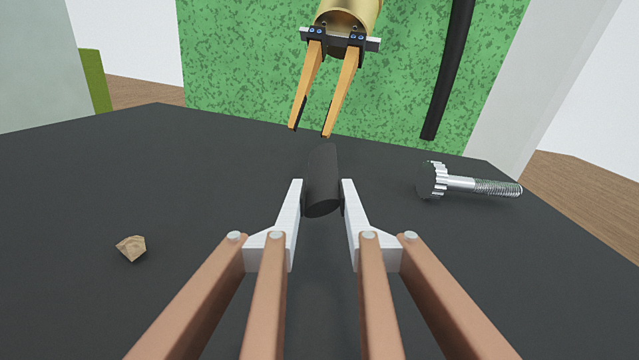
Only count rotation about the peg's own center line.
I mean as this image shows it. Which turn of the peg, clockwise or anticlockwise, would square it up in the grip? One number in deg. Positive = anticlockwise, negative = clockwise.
-30
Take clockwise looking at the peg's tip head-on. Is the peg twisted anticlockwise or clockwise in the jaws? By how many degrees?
30° clockwise
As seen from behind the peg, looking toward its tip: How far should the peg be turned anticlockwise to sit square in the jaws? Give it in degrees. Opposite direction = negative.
-30
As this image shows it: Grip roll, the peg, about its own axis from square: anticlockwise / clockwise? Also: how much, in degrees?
30° anticlockwise
